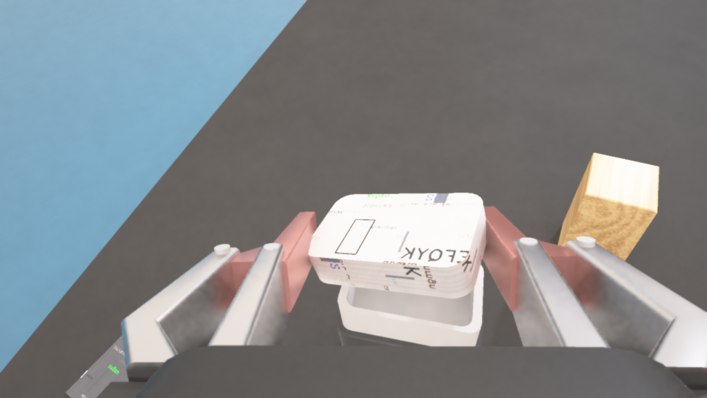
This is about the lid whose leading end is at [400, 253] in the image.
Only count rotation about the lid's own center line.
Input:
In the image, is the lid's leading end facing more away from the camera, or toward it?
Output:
away
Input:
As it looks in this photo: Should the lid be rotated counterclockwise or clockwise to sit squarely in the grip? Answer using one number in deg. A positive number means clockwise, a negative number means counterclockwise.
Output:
-21.0
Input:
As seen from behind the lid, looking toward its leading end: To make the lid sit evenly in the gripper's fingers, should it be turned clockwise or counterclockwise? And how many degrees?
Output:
21.0° counterclockwise
